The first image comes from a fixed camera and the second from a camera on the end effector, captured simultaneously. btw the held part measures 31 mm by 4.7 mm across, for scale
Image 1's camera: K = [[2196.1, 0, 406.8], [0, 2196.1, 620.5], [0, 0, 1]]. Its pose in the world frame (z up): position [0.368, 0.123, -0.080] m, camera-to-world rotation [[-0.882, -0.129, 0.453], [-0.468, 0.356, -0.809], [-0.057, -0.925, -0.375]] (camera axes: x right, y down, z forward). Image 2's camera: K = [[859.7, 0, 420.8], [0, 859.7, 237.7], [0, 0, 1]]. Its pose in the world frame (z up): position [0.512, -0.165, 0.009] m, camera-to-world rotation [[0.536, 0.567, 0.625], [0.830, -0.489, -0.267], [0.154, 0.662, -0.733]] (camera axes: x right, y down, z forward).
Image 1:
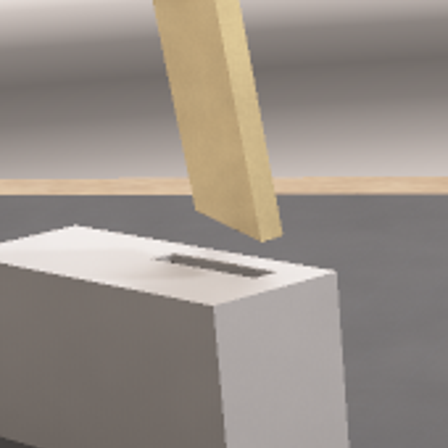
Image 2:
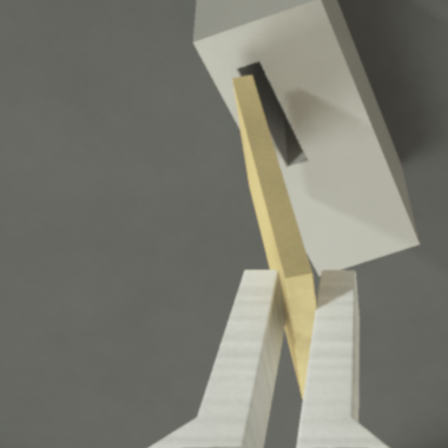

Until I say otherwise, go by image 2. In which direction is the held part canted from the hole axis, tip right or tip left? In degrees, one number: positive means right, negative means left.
-8

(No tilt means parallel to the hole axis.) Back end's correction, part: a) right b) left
b

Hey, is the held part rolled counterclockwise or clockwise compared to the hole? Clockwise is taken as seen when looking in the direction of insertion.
Clockwise

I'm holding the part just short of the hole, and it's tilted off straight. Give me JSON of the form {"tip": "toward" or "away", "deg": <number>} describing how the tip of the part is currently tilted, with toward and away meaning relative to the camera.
{"tip": "away", "deg": 4}

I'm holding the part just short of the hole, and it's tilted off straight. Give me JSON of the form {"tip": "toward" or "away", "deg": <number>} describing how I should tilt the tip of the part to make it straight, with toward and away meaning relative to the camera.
{"tip": "toward", "deg": 4}

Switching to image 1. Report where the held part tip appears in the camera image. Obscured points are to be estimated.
(238, 223)

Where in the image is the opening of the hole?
(212, 265)

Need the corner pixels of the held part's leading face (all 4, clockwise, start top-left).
(195, 211), (216, 204), (283, 235), (261, 242)

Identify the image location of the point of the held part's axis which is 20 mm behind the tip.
(219, 125)

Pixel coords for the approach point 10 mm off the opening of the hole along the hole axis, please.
(207, 215)

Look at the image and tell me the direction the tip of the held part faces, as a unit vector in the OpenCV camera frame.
[0.15, 0.87, 0.47]

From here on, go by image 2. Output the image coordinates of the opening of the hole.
(274, 117)

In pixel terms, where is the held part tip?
(250, 132)

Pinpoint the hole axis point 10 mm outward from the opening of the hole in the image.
(275, 140)

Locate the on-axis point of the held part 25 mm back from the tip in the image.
(266, 190)

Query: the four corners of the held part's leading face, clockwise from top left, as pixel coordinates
(231, 77), (252, 74), (267, 182), (249, 185)

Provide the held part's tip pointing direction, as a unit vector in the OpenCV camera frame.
[-0.29, -0.60, 0.74]

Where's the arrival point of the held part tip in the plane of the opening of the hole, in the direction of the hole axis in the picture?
(250, 114)

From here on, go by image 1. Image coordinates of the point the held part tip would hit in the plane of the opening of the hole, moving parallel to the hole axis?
(241, 261)

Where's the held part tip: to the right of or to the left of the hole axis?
Right

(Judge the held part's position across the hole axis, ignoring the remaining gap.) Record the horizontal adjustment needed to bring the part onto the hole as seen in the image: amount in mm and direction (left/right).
6 mm left

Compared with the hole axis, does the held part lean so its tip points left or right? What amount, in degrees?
6° right

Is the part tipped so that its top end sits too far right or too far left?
left
